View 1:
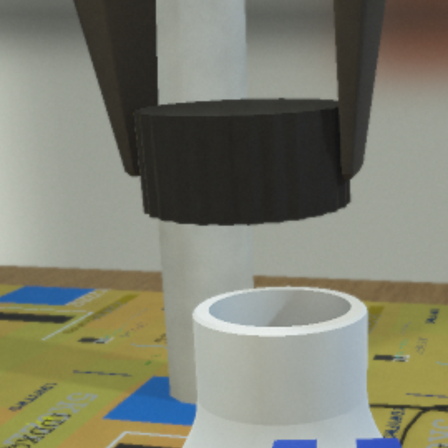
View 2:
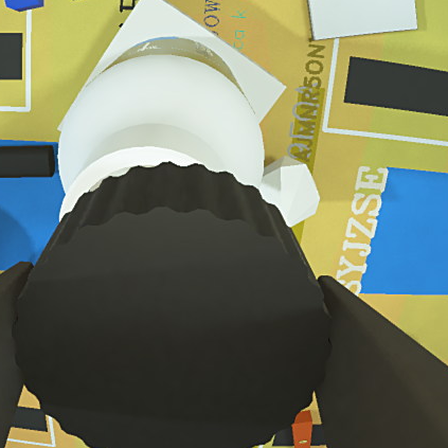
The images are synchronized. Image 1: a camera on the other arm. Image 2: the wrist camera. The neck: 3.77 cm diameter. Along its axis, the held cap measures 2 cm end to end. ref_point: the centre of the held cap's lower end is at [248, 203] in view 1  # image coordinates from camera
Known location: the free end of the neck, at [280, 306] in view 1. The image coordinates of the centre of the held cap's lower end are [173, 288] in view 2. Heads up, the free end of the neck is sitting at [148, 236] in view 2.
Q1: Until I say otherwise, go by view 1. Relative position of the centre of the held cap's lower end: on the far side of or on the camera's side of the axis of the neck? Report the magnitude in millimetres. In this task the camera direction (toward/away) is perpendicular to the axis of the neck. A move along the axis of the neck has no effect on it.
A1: 0 mm

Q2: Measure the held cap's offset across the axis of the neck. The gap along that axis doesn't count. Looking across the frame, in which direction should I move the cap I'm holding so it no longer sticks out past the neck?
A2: To the right.

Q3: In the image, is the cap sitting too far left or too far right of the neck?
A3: Left

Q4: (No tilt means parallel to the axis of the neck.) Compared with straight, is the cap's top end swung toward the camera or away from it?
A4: The top end is swung toward the camera.
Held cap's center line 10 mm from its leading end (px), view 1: [245, 155]
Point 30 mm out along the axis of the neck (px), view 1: [276, 166]
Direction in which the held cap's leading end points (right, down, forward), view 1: [0.03, 0.95, 0.32]
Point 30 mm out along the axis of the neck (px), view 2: [134, 322]
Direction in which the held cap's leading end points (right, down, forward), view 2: [-0.01, -0.34, 0.94]
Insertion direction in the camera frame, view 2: [0.00, -0.39, 0.92]
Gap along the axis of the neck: 23 mm
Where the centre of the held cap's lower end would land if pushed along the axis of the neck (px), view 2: [176, 229]
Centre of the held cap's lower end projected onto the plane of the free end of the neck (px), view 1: [252, 308]

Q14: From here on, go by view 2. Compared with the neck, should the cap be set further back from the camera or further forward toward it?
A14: Further back

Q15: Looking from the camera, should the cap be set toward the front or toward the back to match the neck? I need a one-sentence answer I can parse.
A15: It should be set toward the back.
